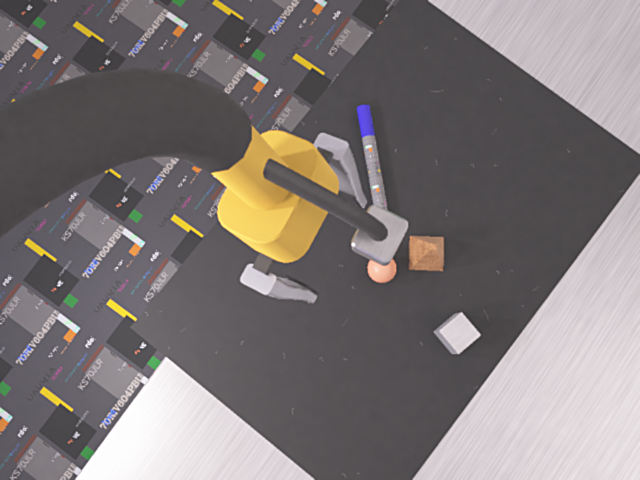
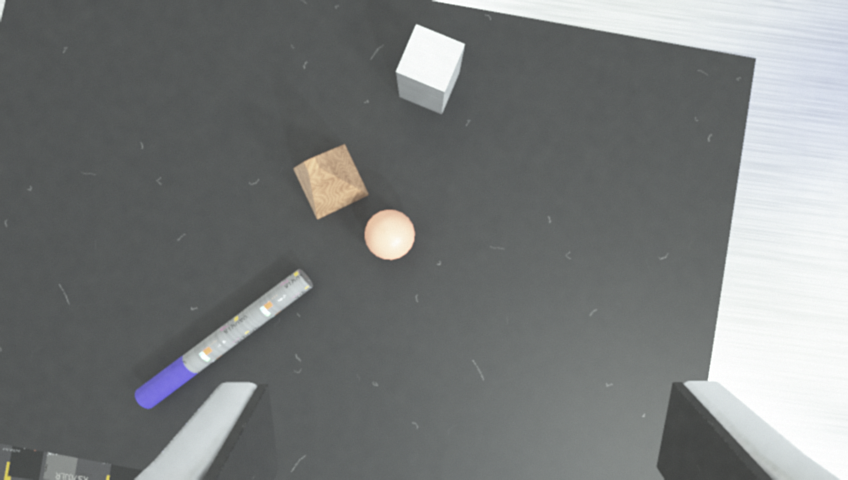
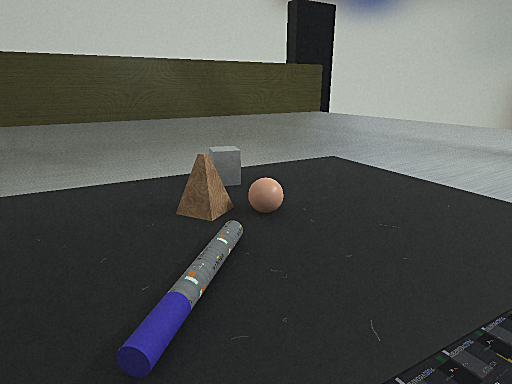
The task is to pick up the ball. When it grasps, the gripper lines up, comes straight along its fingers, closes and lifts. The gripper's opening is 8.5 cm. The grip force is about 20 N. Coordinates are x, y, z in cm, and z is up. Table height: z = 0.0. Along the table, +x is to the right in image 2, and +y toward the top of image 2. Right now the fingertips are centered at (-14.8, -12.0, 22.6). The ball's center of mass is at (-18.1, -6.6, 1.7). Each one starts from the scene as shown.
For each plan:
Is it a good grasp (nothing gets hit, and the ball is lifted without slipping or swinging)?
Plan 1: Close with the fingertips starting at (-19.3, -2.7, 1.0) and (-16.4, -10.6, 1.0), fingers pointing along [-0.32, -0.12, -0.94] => Yes
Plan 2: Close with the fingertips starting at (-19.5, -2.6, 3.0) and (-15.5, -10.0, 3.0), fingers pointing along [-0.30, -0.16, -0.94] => No
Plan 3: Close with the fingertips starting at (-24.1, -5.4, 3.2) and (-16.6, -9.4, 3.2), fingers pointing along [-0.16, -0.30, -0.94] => No
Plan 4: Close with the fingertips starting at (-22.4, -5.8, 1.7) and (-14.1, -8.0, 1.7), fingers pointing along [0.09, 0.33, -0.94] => Yes
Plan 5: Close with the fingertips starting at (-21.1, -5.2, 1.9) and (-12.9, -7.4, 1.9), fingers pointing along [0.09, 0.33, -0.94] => Yes
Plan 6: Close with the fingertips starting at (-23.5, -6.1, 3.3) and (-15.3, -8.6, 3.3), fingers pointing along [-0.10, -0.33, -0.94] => No
